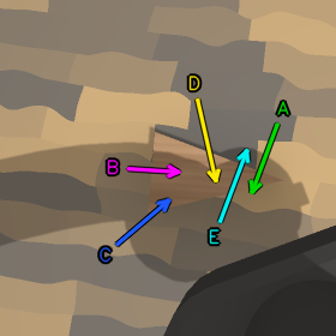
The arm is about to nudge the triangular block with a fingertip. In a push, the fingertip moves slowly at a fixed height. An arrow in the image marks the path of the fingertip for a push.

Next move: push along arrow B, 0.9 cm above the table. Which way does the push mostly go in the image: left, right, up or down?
right

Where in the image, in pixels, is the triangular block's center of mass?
[198, 174]

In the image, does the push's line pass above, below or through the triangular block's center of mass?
Through it

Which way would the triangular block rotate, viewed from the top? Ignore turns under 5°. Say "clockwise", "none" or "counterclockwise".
none
